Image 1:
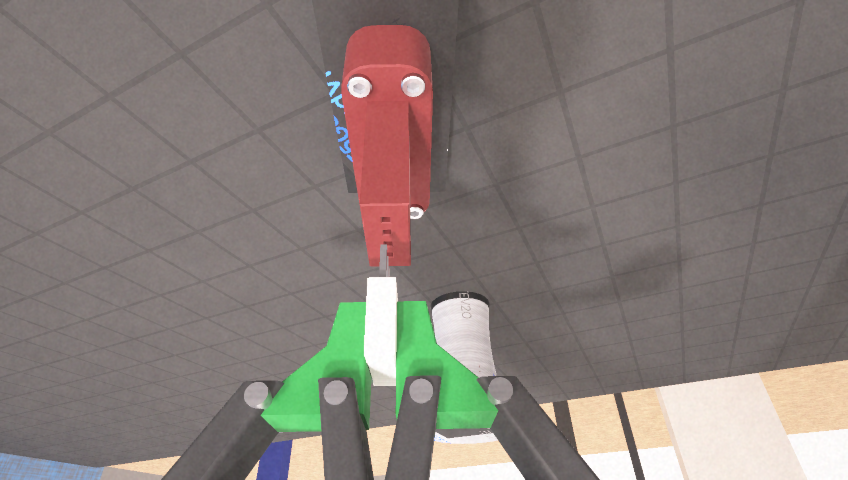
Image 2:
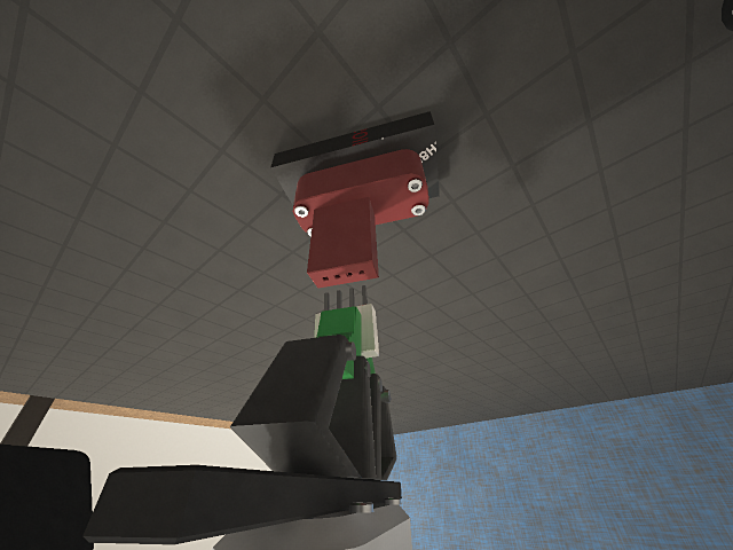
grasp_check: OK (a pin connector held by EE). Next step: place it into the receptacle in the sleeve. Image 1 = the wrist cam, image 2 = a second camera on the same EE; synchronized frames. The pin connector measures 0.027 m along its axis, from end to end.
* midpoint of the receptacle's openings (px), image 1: (387,238)
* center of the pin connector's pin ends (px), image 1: (386,263)
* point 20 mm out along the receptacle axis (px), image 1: (385,308)
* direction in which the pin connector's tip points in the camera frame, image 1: [-0.01, -0.83, 0.56]
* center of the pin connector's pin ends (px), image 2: (345,290)
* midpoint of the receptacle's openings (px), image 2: (343,275)
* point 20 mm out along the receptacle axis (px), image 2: (342,320)
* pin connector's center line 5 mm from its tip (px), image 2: (345,301)
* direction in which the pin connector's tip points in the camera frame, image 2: [-0.06, -0.80, 0.60]
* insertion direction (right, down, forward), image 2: [-0.03, -0.80, 0.59]
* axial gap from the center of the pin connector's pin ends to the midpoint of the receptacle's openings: 7 mm
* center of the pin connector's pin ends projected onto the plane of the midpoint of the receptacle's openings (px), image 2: (345,275)
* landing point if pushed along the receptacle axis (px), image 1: (386,240)
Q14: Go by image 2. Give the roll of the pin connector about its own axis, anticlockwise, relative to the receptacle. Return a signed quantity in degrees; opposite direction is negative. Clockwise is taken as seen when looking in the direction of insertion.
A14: 0.4
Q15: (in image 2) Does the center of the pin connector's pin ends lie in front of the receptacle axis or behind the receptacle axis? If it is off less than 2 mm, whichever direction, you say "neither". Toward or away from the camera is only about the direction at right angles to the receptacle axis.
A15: neither
